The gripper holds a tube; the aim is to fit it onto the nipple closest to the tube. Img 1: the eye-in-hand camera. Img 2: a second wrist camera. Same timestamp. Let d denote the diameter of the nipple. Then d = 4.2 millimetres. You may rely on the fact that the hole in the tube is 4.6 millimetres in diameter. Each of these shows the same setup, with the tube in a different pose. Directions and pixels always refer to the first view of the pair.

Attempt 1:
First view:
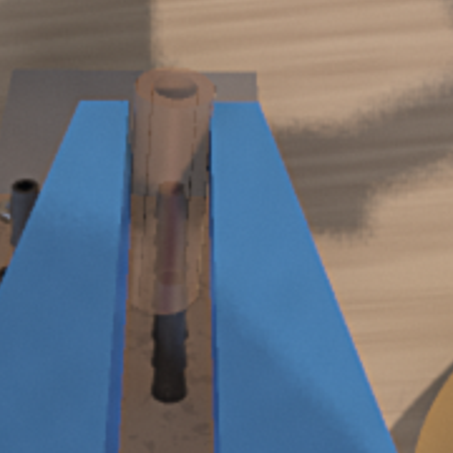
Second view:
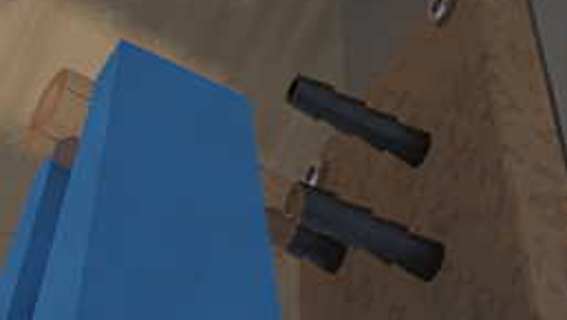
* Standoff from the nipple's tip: 0.3 mm

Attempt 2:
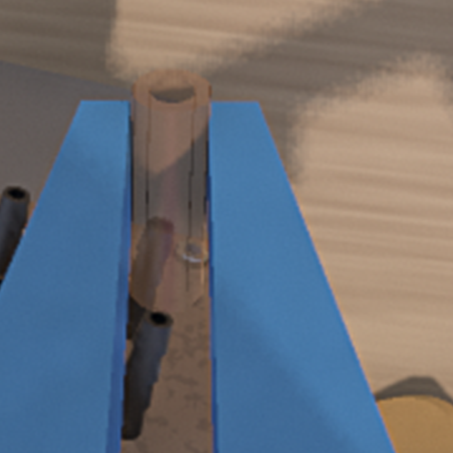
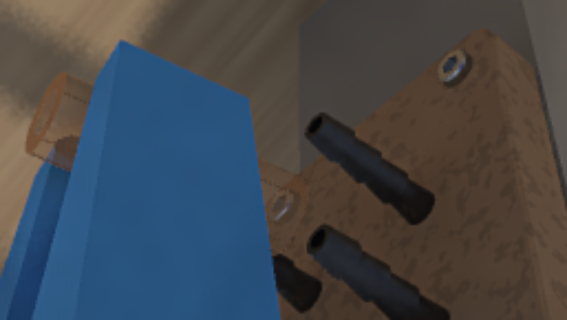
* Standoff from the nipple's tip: 3.9 mm
